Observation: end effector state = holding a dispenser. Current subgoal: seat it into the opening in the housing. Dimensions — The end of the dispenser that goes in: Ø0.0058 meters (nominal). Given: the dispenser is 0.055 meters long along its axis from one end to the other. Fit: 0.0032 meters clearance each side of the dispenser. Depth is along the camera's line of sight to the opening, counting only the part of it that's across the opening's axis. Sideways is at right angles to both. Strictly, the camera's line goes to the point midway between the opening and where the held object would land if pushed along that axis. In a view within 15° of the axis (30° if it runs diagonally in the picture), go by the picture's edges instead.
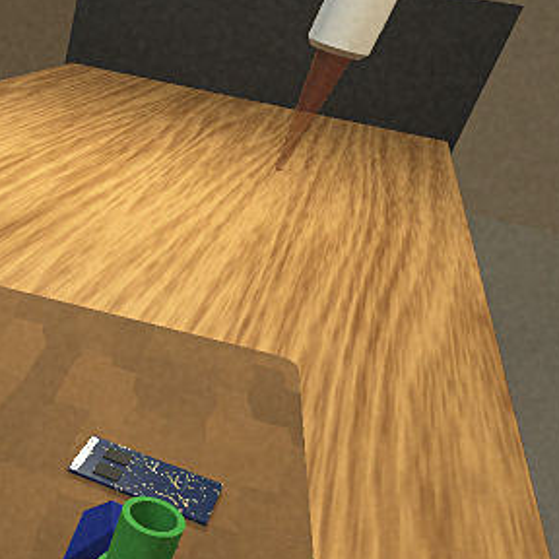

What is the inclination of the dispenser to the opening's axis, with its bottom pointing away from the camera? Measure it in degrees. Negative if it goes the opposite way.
1.2
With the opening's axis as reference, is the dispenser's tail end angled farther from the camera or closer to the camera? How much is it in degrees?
closer, 1.2 deg
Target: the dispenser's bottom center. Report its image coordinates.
(278, 169)
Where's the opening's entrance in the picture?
(153, 516)
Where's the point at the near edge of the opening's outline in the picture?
(148, 529)
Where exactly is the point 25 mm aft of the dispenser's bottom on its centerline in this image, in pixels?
(352, 16)
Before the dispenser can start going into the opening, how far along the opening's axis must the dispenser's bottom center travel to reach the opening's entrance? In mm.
84 mm
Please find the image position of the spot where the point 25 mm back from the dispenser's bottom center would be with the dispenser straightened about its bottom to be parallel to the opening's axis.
(336, 12)
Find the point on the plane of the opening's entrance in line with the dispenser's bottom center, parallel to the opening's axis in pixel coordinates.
(150, 515)
